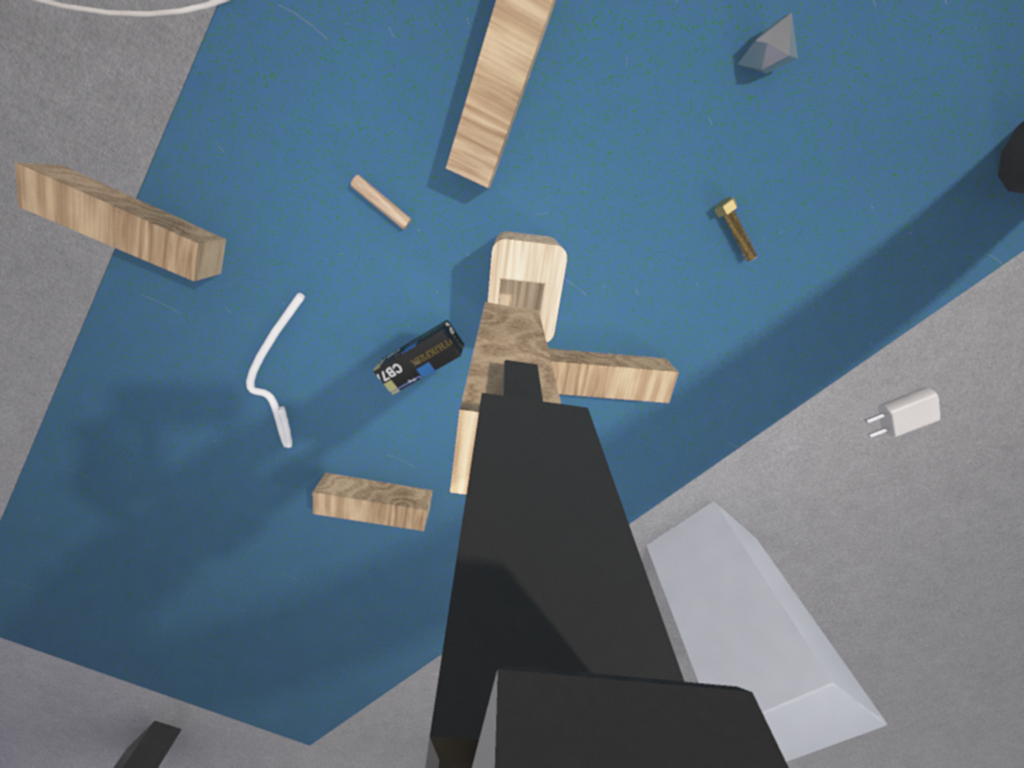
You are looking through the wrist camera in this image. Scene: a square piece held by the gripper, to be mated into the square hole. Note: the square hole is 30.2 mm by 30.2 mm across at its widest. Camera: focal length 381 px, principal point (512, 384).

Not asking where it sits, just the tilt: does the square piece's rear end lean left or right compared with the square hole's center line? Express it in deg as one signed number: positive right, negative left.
0

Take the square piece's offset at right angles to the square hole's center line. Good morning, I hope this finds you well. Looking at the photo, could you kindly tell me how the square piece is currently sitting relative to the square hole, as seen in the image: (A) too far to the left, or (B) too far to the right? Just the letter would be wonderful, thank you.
A

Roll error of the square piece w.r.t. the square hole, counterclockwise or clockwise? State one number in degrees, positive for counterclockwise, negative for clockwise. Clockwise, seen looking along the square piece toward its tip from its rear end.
-3

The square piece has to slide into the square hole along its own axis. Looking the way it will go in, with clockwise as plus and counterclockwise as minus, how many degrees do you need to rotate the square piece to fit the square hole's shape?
-3°
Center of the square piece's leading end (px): (508, 331)
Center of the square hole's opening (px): (519, 303)
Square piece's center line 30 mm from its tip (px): (507, 352)
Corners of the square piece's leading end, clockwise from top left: (485, 301), (539, 310), (529, 359), (478, 352)
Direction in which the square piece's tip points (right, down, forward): [0.00, -0.45, 0.89]
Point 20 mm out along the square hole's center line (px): (520, 311)
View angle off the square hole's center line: 15°

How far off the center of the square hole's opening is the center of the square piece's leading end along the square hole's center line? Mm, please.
Unclear from nearly end-on: roughly 43 to 71 mm. A look from the side would help.
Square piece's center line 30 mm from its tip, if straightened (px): (507, 352)
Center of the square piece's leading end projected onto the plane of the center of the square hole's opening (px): (508, 303)
